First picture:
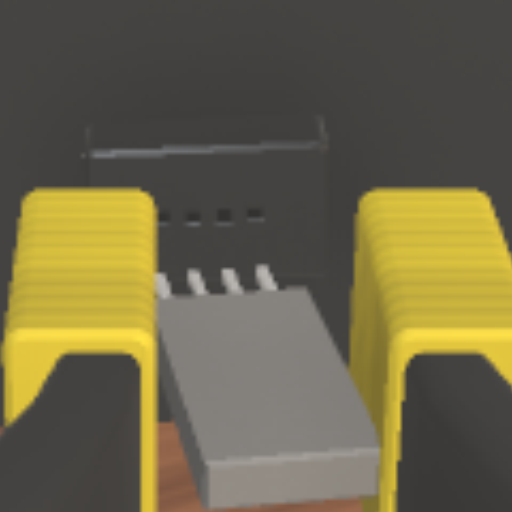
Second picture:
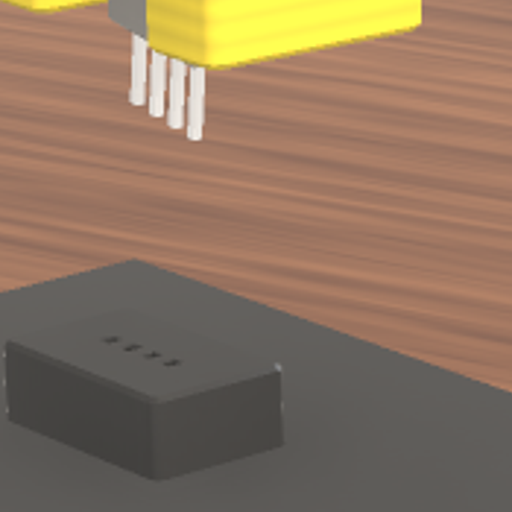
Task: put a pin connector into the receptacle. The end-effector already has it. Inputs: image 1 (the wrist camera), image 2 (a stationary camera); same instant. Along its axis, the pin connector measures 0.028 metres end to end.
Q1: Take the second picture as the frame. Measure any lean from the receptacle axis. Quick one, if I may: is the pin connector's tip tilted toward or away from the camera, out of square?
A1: Away
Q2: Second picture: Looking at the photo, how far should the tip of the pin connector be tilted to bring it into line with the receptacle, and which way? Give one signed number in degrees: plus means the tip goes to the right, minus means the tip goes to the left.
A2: 4.6°
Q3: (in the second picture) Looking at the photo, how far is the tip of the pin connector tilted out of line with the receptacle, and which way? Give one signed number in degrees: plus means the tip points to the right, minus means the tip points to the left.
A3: -4.6°
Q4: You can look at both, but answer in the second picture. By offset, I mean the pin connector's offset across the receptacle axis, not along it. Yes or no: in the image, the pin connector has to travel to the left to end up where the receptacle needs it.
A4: Yes
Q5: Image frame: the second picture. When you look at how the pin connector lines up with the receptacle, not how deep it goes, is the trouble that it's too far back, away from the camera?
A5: Yes
